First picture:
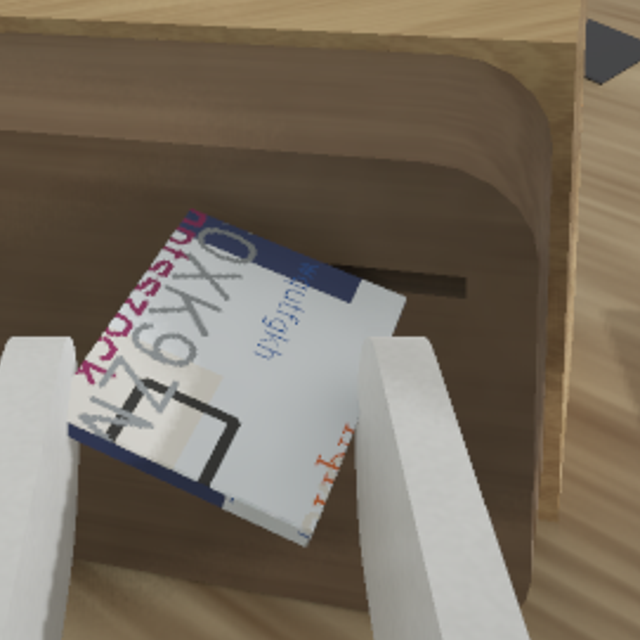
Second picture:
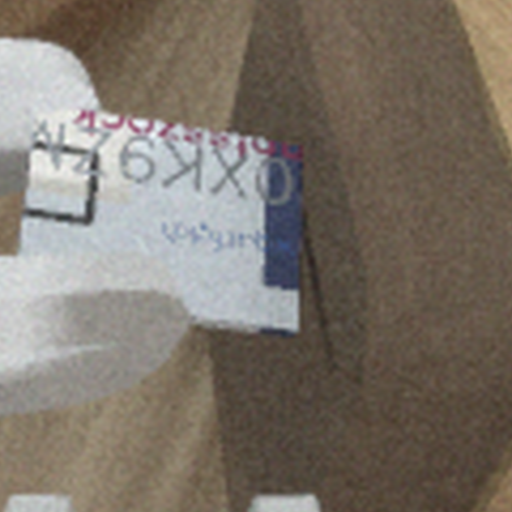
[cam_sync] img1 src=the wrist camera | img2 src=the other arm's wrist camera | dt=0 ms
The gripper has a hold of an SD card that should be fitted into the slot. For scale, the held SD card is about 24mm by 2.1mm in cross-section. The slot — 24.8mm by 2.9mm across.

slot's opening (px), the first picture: (347, 276)
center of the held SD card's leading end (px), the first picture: (295, 258)
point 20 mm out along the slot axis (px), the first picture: (304, 417)
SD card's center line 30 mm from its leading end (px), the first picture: (184, 462)
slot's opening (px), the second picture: (317, 291)
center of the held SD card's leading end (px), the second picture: (299, 239)
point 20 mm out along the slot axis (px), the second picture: (146, 286)
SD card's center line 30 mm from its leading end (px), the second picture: (42, 199)
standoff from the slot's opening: 2.2 mm
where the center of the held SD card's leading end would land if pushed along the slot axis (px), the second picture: (317, 240)
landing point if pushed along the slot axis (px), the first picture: (300, 244)

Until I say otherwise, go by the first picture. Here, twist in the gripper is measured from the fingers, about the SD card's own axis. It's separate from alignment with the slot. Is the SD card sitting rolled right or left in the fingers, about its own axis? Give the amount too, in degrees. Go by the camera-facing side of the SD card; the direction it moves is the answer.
right, 11.6°

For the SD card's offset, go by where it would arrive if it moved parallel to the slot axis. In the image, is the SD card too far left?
Yes

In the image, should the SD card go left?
No

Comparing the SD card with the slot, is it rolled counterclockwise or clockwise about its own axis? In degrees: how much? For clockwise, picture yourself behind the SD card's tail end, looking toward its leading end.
clockwise, 17.3°

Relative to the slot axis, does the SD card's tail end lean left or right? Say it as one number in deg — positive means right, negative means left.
-5.6

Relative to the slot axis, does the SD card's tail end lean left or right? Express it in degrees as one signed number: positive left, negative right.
+5.6

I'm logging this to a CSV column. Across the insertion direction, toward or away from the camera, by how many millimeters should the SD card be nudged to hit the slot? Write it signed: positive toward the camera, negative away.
-1.9

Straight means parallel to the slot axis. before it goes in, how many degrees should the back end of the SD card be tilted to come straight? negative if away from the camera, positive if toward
-2.9°

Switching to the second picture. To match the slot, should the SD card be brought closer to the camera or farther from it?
Closer
